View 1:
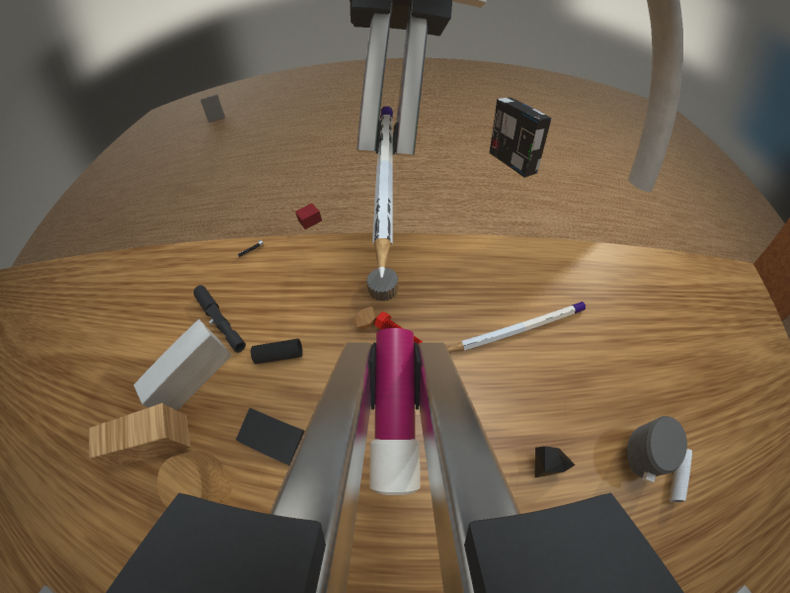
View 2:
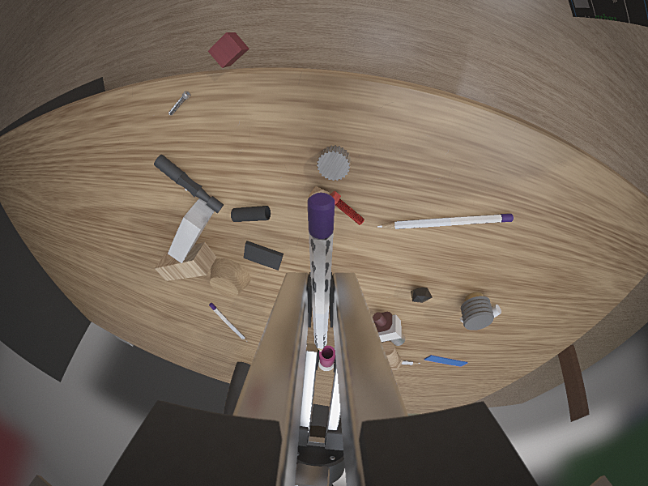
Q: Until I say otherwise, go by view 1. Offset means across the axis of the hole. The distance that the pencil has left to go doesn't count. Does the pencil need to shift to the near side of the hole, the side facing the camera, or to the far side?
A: far
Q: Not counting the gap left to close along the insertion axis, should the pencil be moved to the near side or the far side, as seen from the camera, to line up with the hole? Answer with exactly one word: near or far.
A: far
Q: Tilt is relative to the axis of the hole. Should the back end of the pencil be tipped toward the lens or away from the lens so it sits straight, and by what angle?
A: Toward the lens, 6°
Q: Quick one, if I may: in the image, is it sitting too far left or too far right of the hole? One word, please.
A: left
